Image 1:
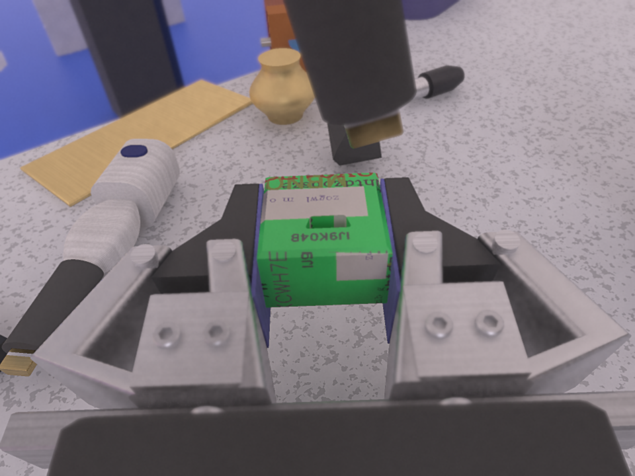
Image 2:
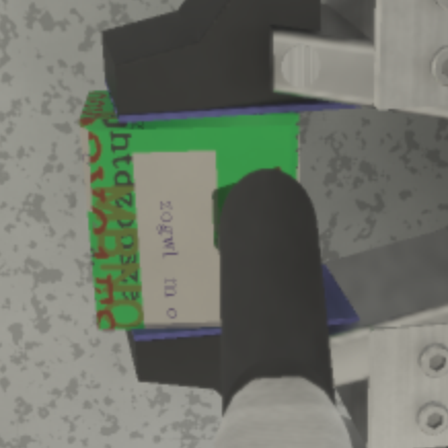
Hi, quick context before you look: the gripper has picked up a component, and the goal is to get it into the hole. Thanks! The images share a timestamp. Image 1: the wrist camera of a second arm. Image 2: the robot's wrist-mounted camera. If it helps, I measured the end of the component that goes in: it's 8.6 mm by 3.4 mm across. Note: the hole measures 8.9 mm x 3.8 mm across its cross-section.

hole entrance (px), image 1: x=328, y=221
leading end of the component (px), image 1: x=376, y=136
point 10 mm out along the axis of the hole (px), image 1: x=326, y=181
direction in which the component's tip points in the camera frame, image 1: [0.29, 0.69, 0.67]
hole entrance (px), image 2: x=228, y=219
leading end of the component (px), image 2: x=266, y=203
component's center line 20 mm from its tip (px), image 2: x=273, y=315
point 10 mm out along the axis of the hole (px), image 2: x=229, y=245
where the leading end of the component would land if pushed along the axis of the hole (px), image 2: x=261, y=149
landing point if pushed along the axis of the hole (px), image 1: x=370, y=234
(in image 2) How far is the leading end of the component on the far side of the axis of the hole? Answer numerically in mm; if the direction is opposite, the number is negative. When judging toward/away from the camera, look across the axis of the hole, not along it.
-8.0
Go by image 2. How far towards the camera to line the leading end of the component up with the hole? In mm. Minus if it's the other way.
-8.0
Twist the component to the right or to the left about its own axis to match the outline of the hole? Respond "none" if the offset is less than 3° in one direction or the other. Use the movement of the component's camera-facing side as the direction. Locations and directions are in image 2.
none
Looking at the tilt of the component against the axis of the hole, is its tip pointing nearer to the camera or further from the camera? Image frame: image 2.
nearer
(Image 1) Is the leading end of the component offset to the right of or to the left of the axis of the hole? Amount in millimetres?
8.4 mm right
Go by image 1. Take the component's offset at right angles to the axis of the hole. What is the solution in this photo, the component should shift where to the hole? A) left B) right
A
